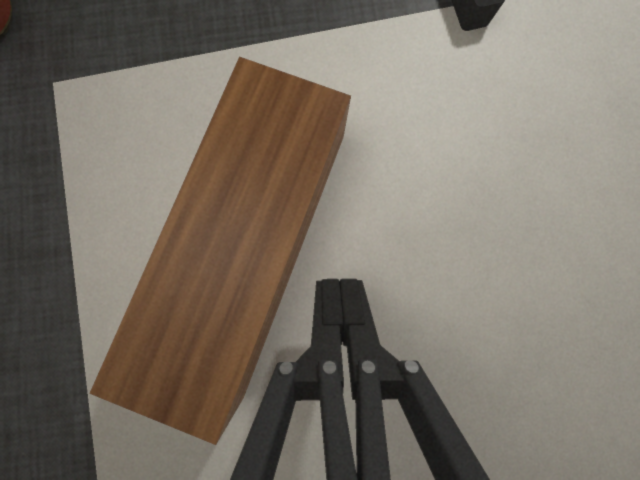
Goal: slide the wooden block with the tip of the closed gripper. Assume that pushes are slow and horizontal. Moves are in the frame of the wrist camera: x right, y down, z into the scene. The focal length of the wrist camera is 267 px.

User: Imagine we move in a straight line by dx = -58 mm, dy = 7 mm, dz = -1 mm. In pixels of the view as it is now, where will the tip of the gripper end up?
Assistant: (225, 303)

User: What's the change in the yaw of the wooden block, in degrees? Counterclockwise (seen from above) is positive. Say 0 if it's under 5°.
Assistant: -23

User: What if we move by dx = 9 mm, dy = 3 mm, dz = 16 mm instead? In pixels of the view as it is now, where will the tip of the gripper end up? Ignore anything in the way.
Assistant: (351, 290)
